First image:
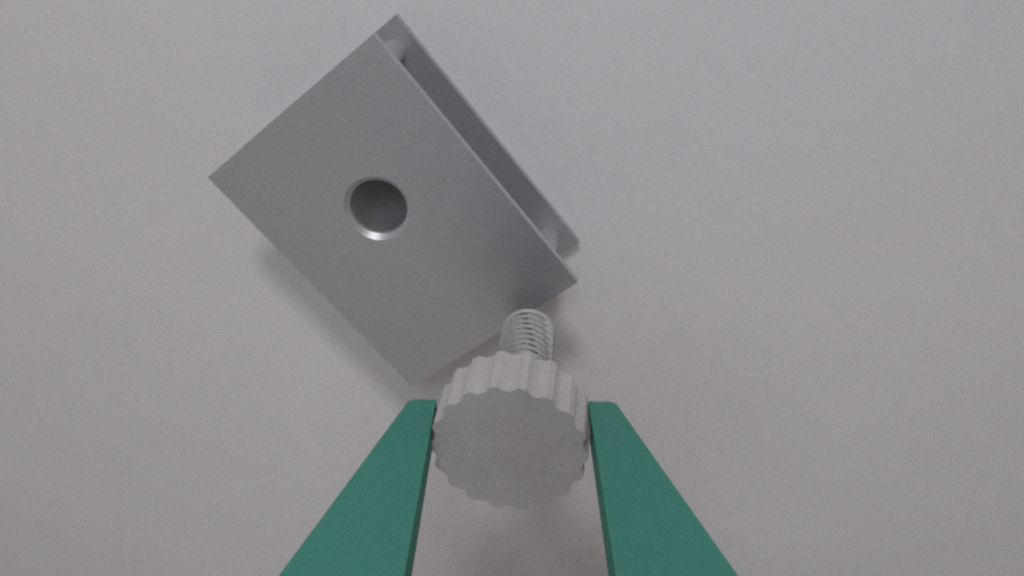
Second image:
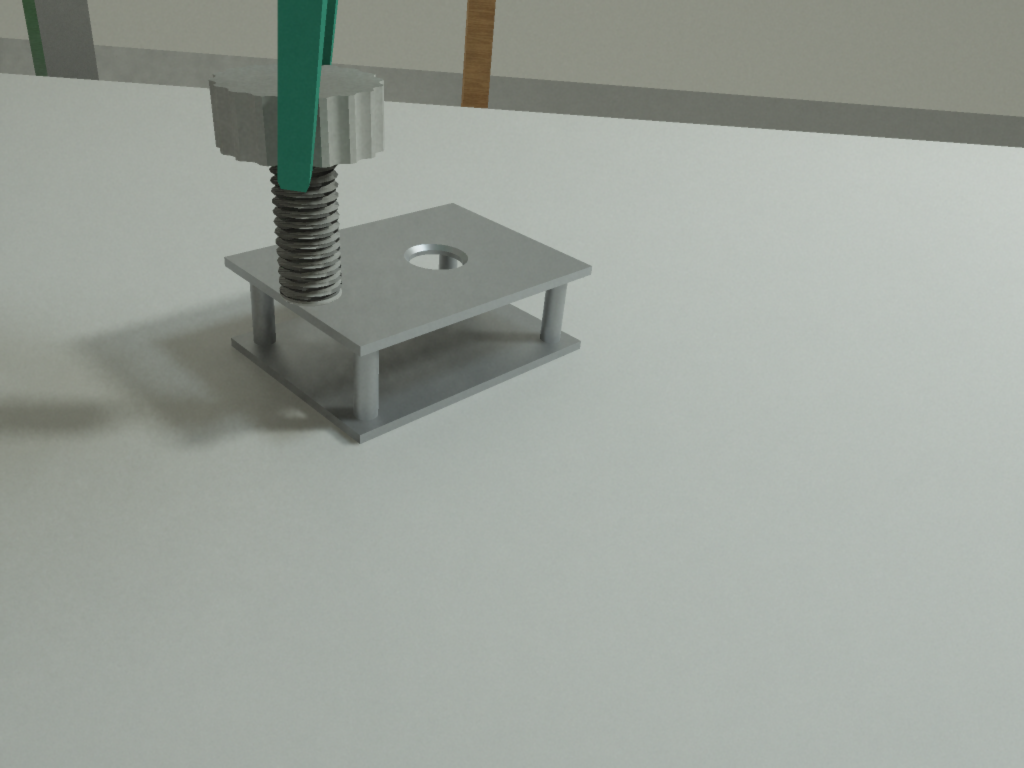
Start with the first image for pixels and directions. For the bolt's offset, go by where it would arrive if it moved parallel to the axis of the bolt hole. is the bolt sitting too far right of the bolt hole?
yes
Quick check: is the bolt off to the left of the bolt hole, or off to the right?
It's off to the right.
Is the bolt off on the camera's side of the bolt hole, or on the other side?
the other side
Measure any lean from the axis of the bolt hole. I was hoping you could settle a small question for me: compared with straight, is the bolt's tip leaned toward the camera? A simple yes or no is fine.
Yes
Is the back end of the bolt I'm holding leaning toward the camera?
No.
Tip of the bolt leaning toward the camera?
Yes
